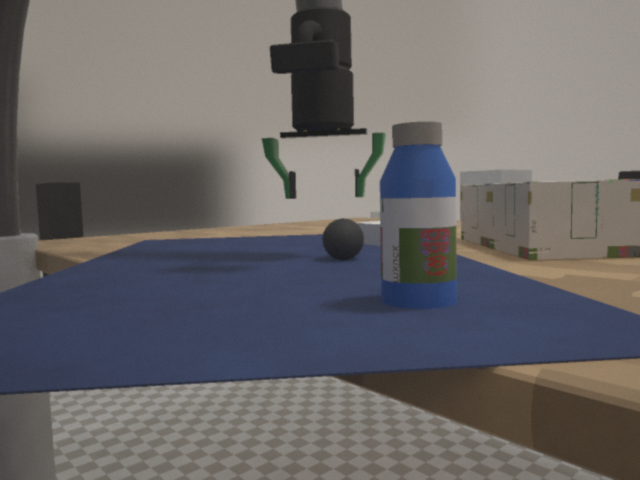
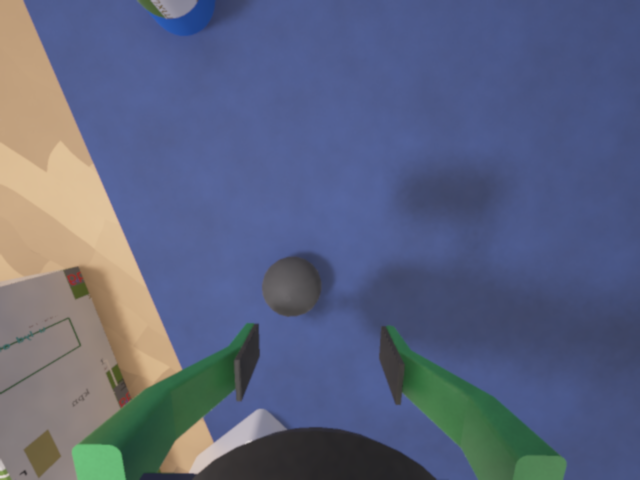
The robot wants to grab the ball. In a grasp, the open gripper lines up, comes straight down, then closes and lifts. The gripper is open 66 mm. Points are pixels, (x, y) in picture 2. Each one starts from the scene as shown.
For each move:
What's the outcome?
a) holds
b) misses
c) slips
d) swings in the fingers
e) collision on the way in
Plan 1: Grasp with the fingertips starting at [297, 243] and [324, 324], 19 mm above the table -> a
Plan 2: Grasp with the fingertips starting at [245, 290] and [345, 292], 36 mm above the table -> c
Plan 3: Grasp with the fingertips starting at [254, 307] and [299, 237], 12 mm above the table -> a
